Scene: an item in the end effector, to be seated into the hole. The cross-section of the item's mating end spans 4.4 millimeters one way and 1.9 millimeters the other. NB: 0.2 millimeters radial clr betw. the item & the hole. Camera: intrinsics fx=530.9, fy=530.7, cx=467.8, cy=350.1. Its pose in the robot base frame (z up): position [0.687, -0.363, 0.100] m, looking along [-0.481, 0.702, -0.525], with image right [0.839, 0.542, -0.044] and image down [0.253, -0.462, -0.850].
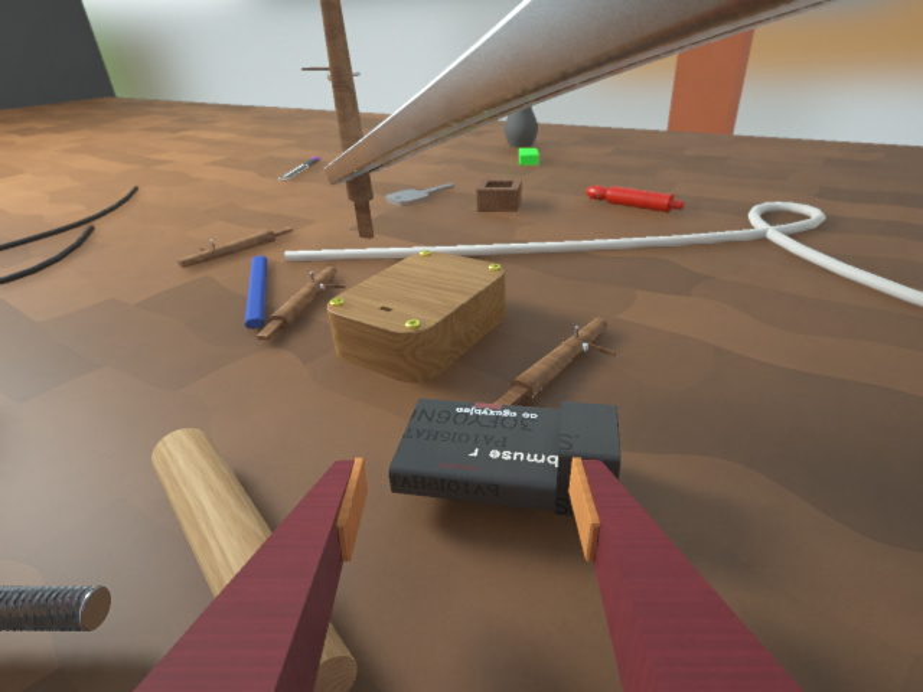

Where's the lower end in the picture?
[366, 237]
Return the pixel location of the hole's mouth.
[385, 309]
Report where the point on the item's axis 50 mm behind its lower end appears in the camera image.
[338, 57]
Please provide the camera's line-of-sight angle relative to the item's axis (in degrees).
71 deg
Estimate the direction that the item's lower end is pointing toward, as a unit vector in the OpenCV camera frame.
[0.05, 0.84, 0.53]
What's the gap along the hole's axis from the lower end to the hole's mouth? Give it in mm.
24.9 mm
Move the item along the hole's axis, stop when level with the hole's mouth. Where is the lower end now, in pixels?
[377, 307]
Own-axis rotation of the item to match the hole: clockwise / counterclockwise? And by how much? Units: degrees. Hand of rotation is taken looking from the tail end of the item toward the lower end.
Can't tell exactly from this view: probably between 23 deg clockwise and 24 deg counterclockwise. A closer look or another angle would help.
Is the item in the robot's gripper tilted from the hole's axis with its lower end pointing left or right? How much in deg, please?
0 deg
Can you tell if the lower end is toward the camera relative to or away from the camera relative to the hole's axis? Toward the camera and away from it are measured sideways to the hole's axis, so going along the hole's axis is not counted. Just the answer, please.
away
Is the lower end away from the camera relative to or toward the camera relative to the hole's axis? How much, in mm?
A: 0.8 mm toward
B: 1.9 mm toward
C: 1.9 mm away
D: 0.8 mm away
C
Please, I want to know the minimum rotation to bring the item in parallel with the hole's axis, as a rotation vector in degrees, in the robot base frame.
[-1, 0, 0]
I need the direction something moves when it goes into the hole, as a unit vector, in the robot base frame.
[0.00, 0.00, -1.00]
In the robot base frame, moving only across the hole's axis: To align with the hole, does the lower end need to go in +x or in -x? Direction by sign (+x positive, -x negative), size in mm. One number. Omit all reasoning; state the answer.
+3.3
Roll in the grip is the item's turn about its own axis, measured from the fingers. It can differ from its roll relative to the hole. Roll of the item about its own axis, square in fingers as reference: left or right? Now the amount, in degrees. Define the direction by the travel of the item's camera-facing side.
Hard to tell from this view: probably between 10 deg left and 38 deg right. A closer look or another angle would help.
